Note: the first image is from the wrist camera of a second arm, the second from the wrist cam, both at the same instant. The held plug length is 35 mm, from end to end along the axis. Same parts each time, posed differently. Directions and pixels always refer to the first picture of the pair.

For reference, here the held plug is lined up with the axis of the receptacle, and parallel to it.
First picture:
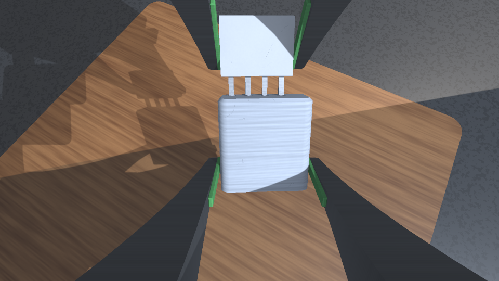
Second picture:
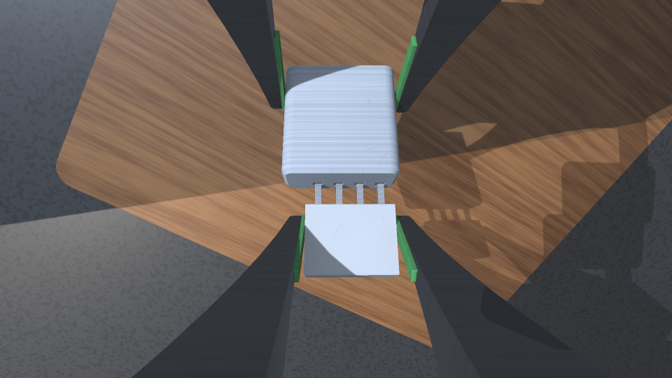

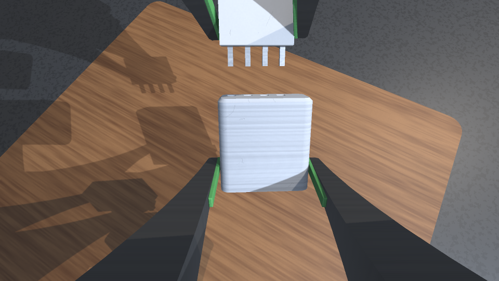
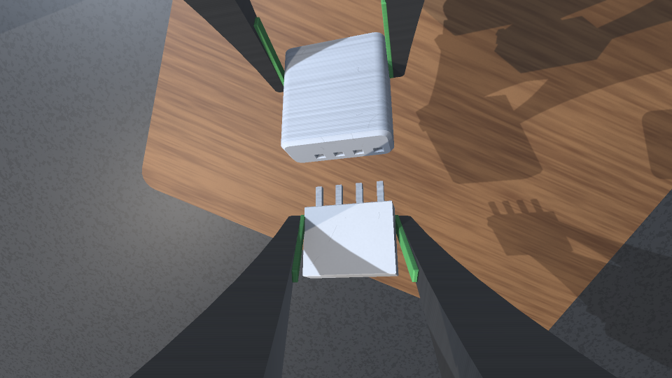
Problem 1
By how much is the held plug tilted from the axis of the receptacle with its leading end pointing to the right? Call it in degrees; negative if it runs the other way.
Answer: 0
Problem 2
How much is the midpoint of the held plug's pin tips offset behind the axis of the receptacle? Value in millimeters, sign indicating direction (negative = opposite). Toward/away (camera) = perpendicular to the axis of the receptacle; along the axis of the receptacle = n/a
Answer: 0
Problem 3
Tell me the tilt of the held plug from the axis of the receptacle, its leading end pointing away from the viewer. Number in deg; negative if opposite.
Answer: 0
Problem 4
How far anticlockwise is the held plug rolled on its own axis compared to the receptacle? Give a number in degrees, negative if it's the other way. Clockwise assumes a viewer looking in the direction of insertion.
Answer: 0
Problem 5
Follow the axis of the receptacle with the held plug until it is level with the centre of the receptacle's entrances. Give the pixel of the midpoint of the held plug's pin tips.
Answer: x=256, y=95
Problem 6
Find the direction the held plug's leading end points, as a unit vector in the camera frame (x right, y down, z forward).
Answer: [0.00, 0.96, 0.29]
